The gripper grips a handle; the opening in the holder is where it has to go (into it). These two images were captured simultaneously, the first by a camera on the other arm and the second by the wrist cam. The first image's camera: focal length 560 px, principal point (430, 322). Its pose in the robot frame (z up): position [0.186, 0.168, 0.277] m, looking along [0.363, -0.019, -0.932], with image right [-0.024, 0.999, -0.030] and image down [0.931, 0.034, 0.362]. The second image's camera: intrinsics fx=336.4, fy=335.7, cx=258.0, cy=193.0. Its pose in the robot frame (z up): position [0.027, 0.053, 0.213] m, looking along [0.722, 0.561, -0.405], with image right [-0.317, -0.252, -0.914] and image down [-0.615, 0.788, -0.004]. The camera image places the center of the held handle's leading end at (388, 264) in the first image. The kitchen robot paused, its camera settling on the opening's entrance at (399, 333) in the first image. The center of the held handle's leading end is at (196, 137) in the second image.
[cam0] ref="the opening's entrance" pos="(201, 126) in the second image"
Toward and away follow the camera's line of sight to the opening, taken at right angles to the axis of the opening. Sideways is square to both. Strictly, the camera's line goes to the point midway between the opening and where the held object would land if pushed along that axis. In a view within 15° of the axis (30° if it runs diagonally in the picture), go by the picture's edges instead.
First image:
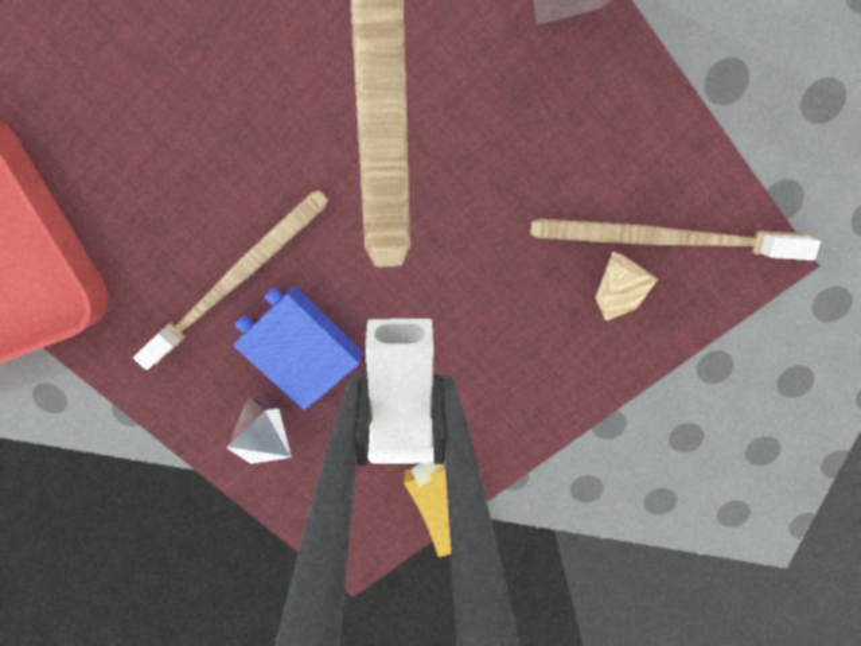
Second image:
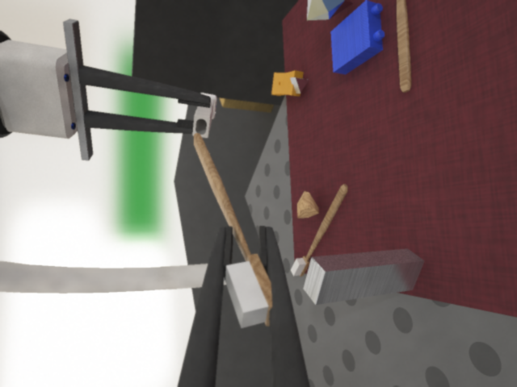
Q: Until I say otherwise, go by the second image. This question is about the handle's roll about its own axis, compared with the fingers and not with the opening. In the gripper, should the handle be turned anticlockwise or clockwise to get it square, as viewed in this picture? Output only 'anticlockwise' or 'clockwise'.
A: anticlockwise

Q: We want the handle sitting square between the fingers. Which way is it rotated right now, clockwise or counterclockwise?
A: Right now it's rotated clockwise, by 6.1°.

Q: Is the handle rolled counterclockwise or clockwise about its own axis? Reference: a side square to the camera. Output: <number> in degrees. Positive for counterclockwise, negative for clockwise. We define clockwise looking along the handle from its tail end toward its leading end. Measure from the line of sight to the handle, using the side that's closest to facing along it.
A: -20.6

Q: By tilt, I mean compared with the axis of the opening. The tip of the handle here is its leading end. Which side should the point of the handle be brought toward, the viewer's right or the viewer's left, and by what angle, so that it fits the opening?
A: The viewer's right, 18.2°

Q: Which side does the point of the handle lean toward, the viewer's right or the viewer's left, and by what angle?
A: The viewer's left, 18.2°

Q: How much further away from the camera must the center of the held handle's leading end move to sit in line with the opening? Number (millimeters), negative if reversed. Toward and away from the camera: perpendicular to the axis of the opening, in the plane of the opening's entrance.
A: 1.7

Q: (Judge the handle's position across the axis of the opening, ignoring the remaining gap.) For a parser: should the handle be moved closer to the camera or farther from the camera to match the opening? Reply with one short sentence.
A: It should be moved farther from the camera.
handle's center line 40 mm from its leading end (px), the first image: (379, 56)
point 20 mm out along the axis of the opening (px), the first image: (397, 262)
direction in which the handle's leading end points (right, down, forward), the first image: [0.02, 0.94, 0.35]
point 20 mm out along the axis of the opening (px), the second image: (197, 140)
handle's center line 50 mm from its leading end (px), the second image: (214, 180)
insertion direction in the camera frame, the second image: [-0.02, -0.58, 0.81]
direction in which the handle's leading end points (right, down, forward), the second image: [-0.34, -0.58, 0.74]
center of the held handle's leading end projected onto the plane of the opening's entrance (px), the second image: (199, 124)
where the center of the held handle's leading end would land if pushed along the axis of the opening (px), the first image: (391, 336)
